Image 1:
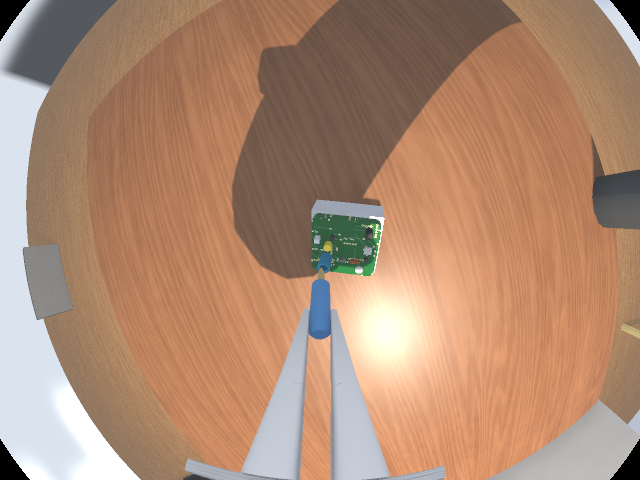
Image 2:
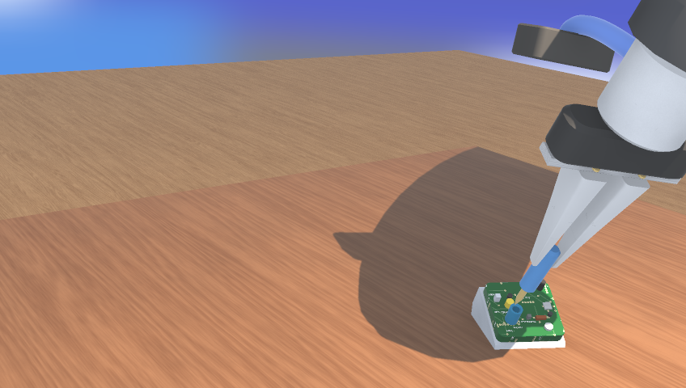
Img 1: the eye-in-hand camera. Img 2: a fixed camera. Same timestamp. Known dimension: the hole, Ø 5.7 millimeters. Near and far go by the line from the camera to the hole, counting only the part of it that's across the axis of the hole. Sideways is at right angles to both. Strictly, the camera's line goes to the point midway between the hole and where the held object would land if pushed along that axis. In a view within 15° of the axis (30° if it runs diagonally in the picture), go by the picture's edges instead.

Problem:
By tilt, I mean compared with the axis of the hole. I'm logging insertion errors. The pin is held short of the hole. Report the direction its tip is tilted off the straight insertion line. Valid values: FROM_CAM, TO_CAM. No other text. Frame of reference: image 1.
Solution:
FROM_CAM

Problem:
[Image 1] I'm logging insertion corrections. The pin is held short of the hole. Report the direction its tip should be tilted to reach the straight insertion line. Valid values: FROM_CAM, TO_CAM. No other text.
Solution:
TO_CAM

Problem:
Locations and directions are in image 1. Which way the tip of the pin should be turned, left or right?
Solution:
It should be turned to the right.

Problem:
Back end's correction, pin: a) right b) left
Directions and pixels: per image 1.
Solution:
b

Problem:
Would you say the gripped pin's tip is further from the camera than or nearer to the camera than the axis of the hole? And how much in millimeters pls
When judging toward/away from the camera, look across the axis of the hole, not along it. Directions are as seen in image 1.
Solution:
nearer, 2.3 mm

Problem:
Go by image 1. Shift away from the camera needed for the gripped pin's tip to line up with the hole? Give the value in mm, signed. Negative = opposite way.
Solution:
2.3
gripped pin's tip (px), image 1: [321, 267]
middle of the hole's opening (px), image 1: [323, 268]
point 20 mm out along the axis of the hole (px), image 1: [318, 285]
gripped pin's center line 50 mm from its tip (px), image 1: [320, 315]
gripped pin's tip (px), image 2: [515, 304]
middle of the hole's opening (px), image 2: [516, 308]
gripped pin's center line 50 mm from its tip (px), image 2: [544, 261]
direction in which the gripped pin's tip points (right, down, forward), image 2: [-0.28, 0.71, 0.65]
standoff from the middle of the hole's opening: 2.4 mm
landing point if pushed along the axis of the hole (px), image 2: [514, 305]
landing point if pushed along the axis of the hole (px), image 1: [321, 265]

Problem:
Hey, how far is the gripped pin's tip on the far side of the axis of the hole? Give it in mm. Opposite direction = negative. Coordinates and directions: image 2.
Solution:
1.4
